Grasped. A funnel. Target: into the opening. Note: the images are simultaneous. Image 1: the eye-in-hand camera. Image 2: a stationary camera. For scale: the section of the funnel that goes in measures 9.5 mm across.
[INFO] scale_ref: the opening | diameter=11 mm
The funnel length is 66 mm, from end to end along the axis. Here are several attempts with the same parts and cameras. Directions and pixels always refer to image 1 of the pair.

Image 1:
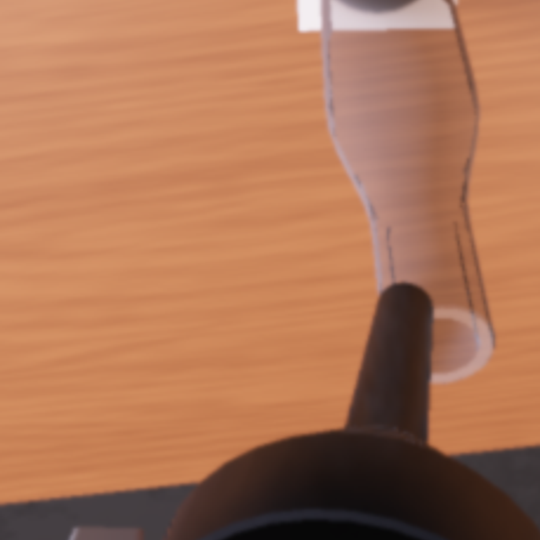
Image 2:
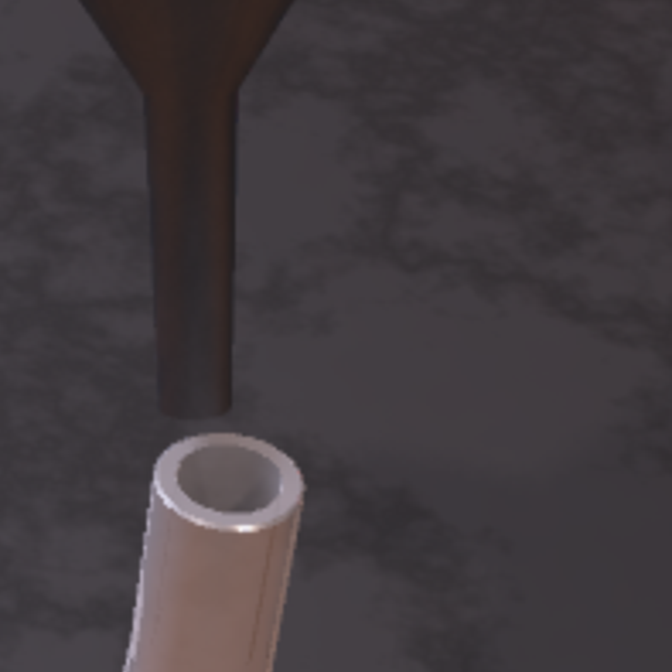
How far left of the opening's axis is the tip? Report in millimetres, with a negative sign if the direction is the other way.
+3.9
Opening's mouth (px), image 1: [439, 346]
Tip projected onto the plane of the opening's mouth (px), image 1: [404, 300]
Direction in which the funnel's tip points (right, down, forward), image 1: [0.18, -0.28, 0.94]

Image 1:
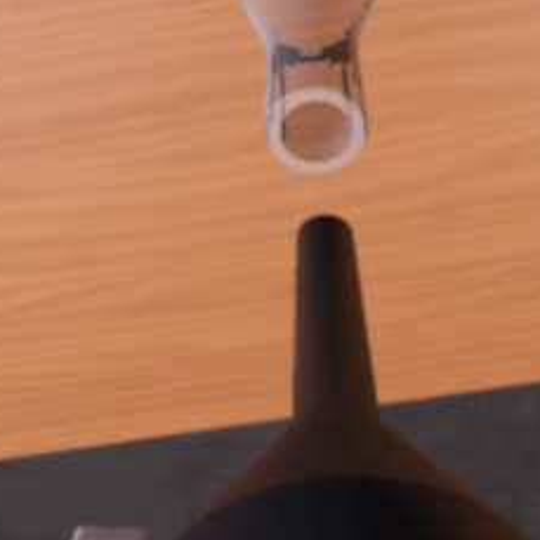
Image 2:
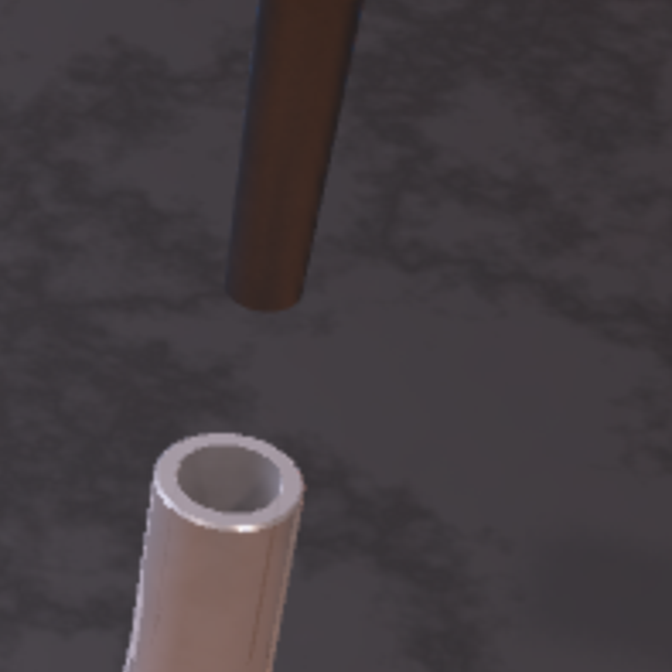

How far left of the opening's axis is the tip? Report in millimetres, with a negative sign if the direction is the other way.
-0.3
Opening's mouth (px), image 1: [316, 132]
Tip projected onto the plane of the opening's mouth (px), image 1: [319, 135]
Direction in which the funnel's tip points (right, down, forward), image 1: [0.00, -0.48, 0.88]
